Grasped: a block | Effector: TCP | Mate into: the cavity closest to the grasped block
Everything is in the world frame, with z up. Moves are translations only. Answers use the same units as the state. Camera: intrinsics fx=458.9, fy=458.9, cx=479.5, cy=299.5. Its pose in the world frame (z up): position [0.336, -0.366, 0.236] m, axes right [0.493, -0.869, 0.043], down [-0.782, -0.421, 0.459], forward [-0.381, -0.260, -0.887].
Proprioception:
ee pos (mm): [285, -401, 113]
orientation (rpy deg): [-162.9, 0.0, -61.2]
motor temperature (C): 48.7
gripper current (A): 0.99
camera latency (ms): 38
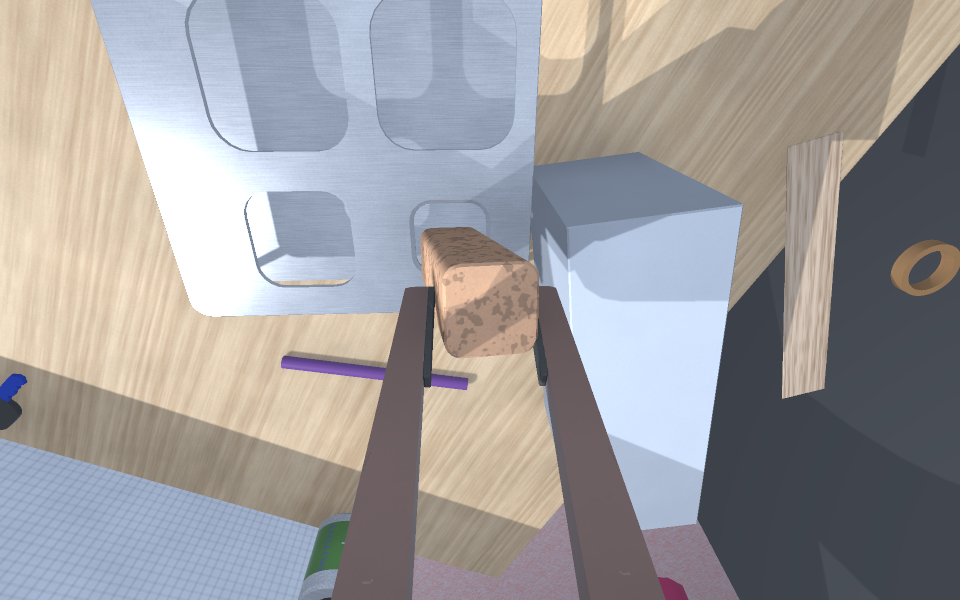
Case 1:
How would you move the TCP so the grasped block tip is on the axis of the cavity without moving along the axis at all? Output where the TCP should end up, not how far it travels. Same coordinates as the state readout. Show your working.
Now at [285, -401, 113]
Move by [4, 2, 0]
x: 285 + 4 = 289
y: -401 + 2 = -399
z: 113 + 0 = 113
Final answer: [289, -399, 113]
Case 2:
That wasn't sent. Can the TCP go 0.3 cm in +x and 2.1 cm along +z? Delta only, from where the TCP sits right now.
[3, 0, 21]
